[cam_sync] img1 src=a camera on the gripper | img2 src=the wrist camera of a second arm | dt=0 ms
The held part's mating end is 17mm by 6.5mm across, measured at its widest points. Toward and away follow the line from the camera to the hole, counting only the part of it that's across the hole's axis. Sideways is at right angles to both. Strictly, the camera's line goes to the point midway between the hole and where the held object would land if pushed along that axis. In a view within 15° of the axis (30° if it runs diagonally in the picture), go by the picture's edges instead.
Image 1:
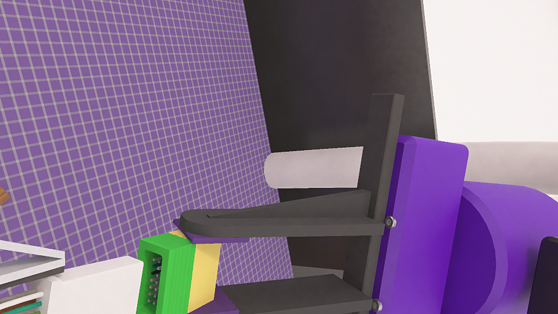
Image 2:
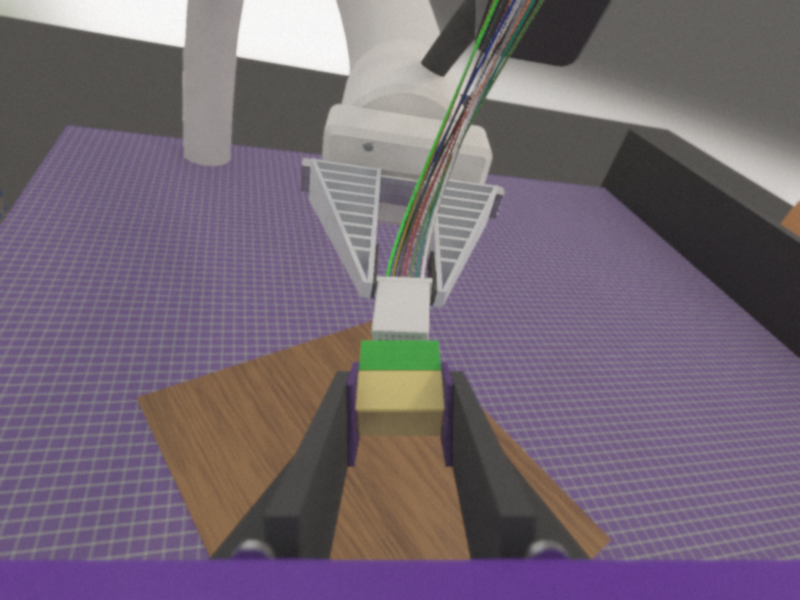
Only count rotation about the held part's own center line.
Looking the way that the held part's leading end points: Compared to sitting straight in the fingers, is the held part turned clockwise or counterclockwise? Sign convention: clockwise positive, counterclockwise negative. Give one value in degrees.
9
